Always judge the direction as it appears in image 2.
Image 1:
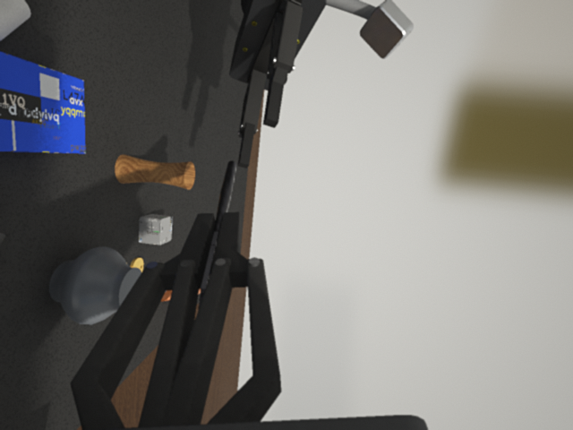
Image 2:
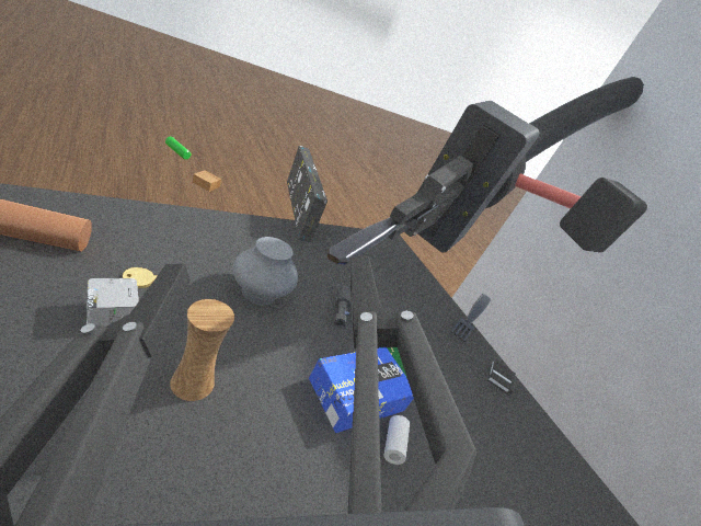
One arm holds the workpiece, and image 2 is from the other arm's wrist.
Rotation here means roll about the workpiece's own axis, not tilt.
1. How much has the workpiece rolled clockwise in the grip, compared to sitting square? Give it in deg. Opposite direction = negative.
-15

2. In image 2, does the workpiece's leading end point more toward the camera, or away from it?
Toward
